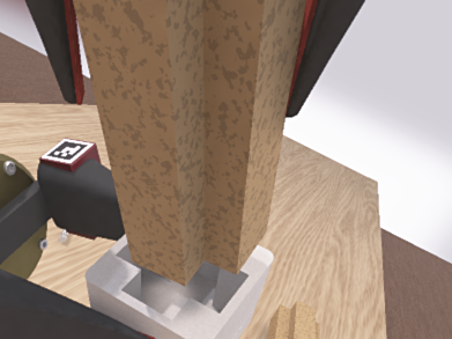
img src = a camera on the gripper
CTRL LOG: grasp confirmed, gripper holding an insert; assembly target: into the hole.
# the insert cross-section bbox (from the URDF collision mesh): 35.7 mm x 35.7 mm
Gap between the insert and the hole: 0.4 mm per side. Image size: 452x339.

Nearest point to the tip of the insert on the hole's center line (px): (185, 233)
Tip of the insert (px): (193, 228)
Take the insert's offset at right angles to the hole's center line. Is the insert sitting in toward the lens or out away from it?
out
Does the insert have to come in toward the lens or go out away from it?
in
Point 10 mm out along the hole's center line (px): (184, 240)
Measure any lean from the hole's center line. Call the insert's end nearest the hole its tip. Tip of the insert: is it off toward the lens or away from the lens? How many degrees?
Away from the lens, 3.3°
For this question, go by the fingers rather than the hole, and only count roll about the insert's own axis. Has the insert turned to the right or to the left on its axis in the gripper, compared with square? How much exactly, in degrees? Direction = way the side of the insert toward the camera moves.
30.8 deg left
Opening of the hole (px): (181, 265)
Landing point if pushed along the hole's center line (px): (189, 260)
